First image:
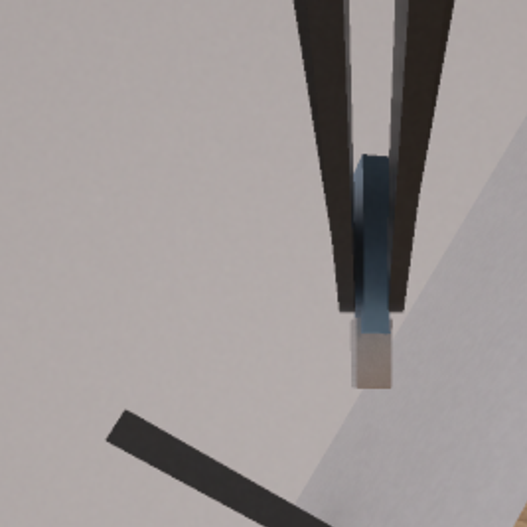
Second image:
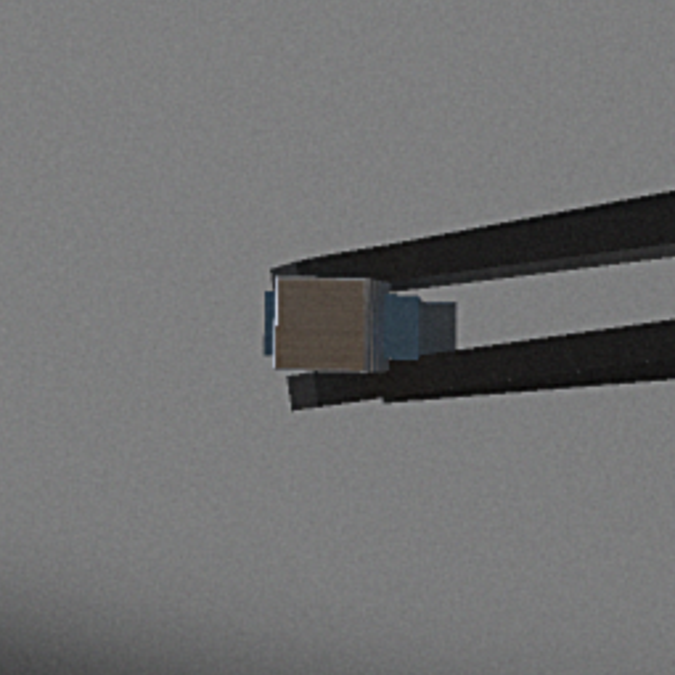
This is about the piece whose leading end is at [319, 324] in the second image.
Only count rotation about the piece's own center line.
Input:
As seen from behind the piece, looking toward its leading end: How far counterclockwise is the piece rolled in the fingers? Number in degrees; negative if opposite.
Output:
10.0
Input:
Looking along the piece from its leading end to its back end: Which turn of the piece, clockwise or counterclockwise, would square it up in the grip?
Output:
Counterclockwise
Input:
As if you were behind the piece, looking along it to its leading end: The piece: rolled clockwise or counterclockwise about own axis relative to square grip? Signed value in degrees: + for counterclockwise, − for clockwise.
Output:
10.0
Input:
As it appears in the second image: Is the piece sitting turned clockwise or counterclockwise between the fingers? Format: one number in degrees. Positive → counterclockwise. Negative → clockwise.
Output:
-10.0
